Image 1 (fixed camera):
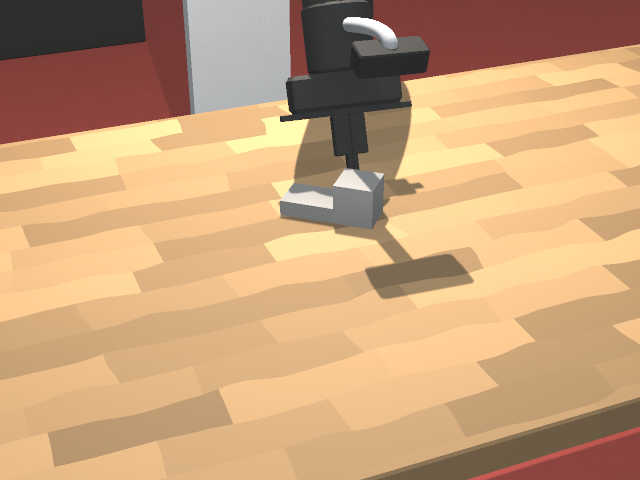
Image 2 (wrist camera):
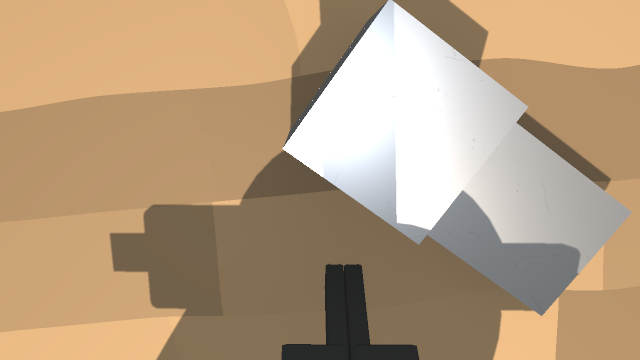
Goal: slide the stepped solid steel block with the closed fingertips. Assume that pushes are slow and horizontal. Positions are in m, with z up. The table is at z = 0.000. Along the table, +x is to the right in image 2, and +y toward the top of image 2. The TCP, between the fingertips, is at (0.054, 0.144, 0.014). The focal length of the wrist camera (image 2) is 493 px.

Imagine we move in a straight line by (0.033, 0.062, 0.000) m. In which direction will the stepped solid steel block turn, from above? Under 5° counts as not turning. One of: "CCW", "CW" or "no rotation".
CW

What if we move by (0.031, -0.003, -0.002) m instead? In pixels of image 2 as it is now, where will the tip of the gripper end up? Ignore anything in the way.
(445, 281)
